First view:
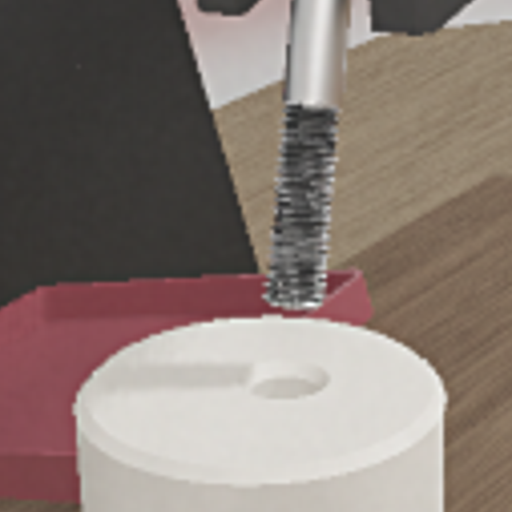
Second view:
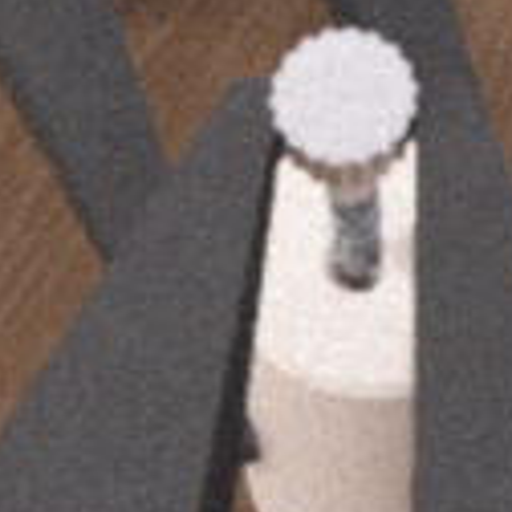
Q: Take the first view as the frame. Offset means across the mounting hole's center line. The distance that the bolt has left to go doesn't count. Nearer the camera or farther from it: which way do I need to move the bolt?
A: Nearer the camera.
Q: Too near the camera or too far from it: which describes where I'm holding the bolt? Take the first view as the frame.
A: Too far from it.
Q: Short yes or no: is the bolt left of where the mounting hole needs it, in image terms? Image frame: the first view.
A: No
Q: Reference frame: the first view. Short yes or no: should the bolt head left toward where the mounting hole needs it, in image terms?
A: Yes
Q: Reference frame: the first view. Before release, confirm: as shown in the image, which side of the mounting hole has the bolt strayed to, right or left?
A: Right
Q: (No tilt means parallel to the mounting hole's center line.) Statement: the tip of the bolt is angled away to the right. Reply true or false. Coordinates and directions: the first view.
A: false
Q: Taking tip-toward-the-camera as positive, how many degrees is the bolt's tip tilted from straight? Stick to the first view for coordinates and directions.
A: 10 degrees
